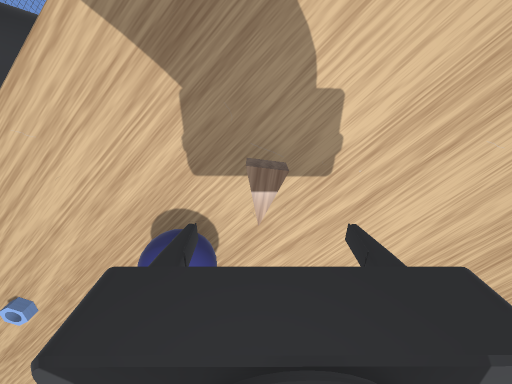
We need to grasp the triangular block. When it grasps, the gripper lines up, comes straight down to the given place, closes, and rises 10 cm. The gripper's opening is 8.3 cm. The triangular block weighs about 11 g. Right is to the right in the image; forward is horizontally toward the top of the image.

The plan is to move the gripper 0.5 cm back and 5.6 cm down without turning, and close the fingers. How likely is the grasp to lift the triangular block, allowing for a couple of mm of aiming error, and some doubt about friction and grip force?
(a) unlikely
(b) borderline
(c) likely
b

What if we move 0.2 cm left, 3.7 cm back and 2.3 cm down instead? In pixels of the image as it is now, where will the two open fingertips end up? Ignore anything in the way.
[208, 255] and [323, 256]

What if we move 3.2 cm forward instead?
[190, 177] and [357, 177]

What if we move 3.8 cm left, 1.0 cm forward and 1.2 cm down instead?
[135, 205] and [276, 205]

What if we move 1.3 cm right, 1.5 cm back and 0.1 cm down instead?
[223, 251] and [363, 251]

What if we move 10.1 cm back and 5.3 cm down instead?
[221, 287] and [308, 287]

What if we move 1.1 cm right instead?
[217, 231] and [365, 231]

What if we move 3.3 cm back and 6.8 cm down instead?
[219, 218] and [311, 218]
